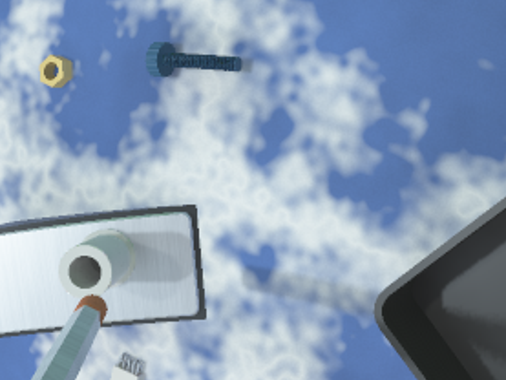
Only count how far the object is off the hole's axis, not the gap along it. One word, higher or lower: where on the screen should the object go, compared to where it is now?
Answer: higher
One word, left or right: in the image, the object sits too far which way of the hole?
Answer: right
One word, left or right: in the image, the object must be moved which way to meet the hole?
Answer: left
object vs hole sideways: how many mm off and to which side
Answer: 10 mm, right
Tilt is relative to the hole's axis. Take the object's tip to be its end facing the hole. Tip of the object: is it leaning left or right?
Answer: Left.
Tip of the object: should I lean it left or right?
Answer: Right.
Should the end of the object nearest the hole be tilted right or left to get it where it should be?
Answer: right
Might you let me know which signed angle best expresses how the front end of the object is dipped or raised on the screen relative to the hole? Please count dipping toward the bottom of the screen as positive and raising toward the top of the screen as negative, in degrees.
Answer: -3.6°
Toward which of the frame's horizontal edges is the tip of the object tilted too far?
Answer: Toward the top edge
